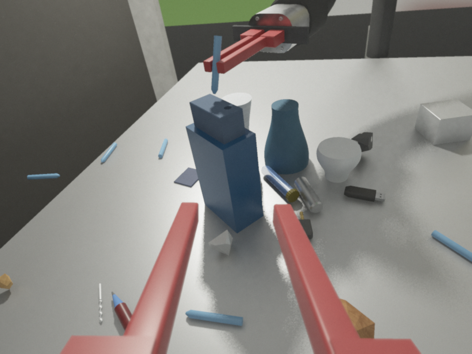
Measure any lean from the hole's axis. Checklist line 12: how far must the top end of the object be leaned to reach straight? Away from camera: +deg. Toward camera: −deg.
-14°
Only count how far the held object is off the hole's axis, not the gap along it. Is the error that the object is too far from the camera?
Yes
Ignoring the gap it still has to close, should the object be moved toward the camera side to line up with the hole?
Yes
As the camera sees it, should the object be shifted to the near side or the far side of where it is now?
the near side
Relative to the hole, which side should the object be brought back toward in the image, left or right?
Right
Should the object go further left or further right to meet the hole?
right
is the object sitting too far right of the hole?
no
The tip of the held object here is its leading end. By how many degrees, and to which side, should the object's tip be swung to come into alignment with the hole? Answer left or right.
13 degrees, right
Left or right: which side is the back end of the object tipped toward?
Right
